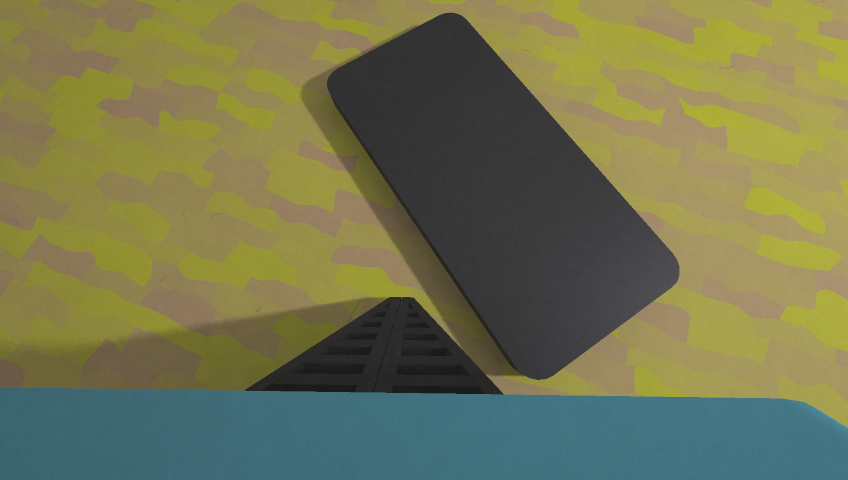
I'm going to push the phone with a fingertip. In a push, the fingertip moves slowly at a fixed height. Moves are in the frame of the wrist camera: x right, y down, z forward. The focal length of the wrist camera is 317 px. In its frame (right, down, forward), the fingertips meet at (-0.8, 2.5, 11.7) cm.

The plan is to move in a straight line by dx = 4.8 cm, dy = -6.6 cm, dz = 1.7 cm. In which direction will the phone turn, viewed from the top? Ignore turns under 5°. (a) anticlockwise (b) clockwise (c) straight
a
